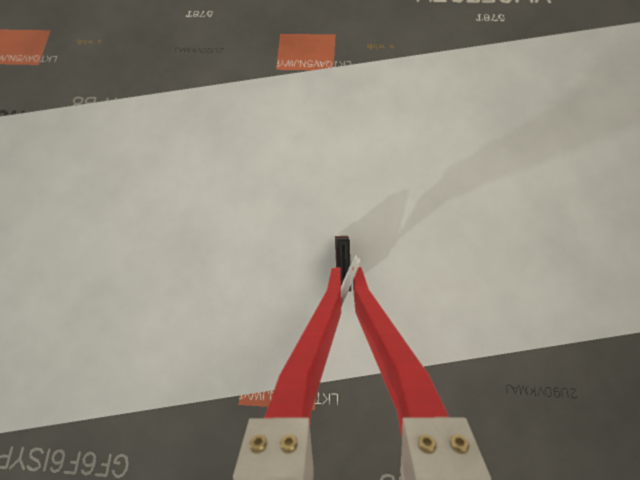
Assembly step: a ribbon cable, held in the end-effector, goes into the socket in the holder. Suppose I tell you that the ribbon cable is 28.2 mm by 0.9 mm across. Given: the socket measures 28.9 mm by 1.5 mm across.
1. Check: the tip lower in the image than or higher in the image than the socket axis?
lower
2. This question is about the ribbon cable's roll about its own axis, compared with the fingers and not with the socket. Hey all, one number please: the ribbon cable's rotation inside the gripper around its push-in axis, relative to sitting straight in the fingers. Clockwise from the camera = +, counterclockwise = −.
25°
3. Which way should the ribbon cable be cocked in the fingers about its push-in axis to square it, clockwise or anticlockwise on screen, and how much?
anticlockwise, 25°
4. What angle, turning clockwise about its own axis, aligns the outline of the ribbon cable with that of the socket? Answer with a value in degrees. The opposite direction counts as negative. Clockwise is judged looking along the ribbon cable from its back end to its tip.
-25
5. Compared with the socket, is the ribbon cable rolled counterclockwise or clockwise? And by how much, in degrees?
25 deg clockwise
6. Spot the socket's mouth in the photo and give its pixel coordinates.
[344, 266]
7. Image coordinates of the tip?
[346, 274]
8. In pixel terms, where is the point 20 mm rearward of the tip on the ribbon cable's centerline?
[348, 278]
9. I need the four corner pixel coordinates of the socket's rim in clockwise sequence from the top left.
[342, 244], [344, 244], [346, 287], [344, 287]
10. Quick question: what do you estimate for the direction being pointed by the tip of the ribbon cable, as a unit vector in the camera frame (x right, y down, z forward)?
[0.03, -0.01, 1.00]
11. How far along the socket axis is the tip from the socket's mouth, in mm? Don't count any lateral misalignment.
Unclear from nearly end-on: probably 0 to 17 mm. A look from the side would help.
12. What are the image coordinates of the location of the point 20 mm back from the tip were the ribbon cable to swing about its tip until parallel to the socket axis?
[348, 279]
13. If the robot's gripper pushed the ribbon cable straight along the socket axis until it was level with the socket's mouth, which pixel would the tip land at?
[346, 273]
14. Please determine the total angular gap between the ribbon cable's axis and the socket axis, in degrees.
1
